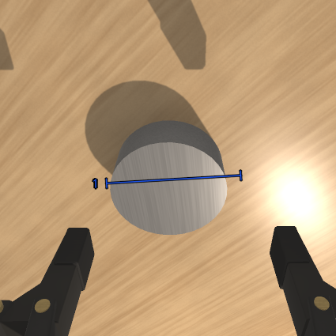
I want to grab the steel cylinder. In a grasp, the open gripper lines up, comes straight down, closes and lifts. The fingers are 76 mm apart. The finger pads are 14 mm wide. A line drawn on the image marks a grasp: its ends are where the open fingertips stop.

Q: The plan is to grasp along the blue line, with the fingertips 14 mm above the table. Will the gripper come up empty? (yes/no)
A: no
